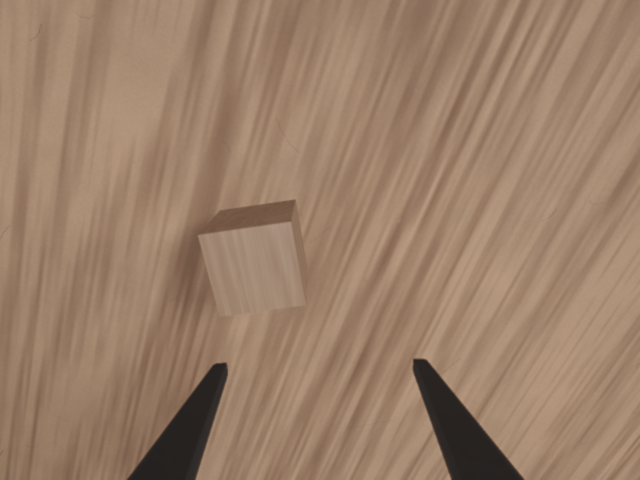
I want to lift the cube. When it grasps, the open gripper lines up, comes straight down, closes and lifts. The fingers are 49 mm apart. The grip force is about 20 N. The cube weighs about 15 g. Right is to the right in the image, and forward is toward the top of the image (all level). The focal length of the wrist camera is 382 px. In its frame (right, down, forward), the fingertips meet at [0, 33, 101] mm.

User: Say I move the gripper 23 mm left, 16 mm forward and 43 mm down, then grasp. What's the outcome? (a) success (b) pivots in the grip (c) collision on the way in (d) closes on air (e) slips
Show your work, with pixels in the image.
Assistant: Open fingertips: [186, 253] and [323, 250]
Their height above the table: 14 mm
Way in: clear.
The fingers overlap it by 16 mm from their tips.
Width at the pads: 29 mm
Once gripped, the pads press on it about 5° from head-on.
Weight: about 15 g
Center of mass: [260, 254], 1 mm horizontally from the middle of where it's gripped
The pads can hold that.
Answer: a

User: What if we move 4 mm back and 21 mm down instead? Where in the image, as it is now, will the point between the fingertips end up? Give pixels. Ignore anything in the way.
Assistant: [319, 335]

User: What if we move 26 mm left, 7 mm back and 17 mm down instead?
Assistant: [237, 350]

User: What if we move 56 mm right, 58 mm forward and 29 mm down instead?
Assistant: [512, 131]

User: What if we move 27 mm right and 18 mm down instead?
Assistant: [406, 327]
